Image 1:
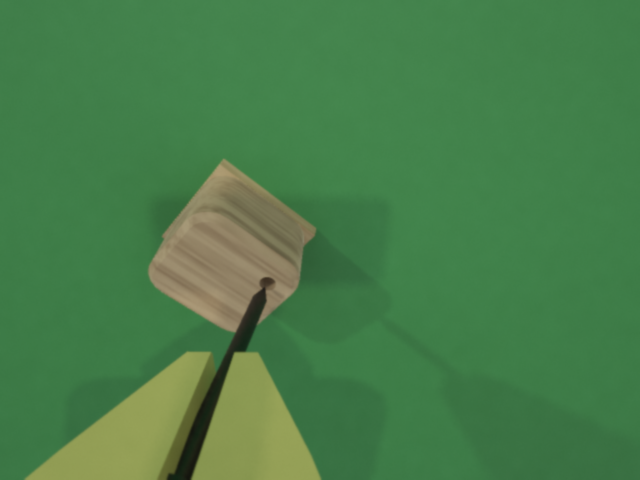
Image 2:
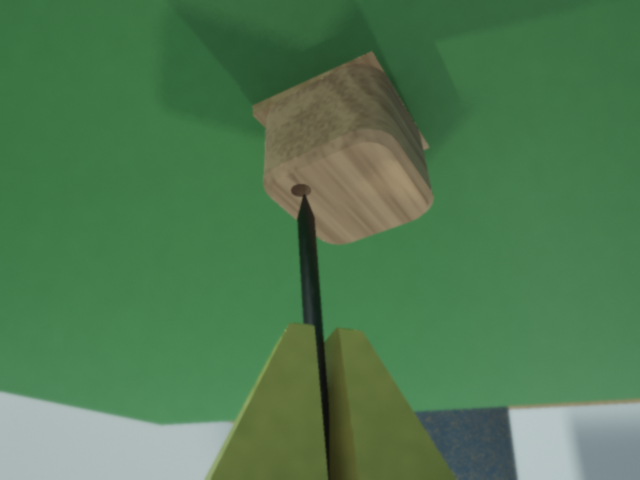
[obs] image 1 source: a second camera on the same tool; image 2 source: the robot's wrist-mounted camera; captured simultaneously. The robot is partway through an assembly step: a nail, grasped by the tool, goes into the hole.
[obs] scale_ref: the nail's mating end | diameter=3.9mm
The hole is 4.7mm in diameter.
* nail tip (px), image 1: [264, 288]
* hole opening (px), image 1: [267, 283]
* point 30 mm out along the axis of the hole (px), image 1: [249, 370]
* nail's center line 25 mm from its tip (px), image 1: [238, 346]
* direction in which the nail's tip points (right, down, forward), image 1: [0.12, -0.42, 0.90]
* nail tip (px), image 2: [304, 194]
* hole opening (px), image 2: [301, 190]
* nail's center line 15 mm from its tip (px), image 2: [308, 257]
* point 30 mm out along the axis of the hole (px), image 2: [302, 313]
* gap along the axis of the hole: 0.14 cm
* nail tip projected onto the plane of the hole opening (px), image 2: [304, 190]
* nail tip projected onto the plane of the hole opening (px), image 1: [265, 284]

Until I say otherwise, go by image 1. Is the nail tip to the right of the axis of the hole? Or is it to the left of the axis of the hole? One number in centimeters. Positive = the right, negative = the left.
-0.06

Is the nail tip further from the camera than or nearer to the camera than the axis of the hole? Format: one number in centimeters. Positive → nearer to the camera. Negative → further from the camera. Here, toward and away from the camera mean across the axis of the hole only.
-0.05

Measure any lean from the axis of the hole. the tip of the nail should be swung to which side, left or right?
left

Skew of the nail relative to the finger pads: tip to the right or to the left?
right

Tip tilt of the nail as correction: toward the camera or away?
As correction, the tip should be tilted 7° toward the camera.

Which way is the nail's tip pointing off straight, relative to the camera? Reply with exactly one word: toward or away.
away
